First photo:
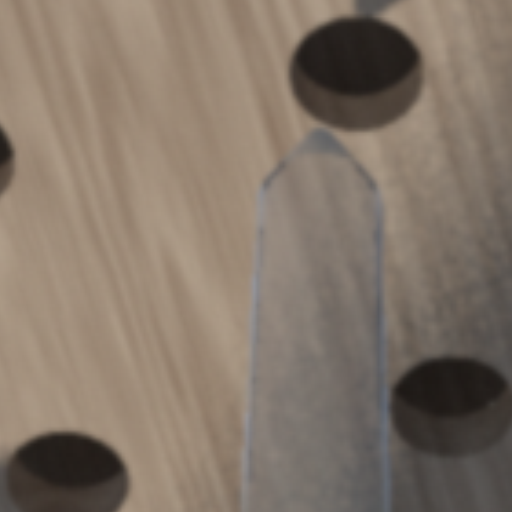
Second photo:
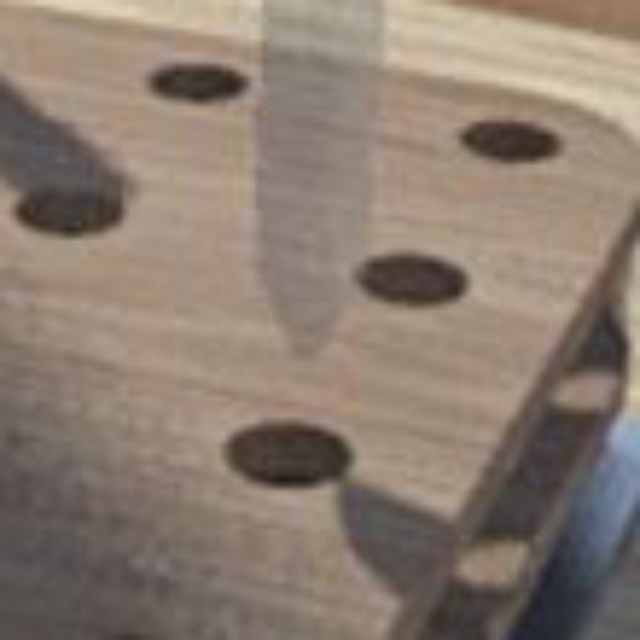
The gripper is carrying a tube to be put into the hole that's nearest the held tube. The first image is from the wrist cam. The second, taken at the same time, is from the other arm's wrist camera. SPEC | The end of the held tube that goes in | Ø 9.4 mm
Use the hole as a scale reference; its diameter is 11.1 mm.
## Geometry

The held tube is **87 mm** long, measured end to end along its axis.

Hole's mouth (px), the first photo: (356, 74)
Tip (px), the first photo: (320, 140)
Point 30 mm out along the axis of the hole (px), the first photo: (359, 312)
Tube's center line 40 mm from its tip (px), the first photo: (315, 508)
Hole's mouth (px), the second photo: (288, 454)
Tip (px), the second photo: (305, 352)
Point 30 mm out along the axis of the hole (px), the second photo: (305, 126)
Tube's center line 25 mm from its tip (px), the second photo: (320, 75)
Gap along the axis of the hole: 8 mm
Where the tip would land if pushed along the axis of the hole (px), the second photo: (300, 437)
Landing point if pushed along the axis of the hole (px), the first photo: (321, 81)

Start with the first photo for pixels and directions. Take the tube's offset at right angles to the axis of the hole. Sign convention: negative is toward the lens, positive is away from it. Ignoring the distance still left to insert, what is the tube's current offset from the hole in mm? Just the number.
1

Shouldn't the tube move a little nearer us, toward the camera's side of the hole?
Yes

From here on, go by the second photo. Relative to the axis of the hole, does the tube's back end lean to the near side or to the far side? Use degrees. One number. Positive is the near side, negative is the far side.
0

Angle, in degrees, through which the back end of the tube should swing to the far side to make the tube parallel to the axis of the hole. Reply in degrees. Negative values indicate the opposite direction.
0

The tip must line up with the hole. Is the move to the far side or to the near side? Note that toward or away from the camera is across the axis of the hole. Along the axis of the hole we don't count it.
Near side
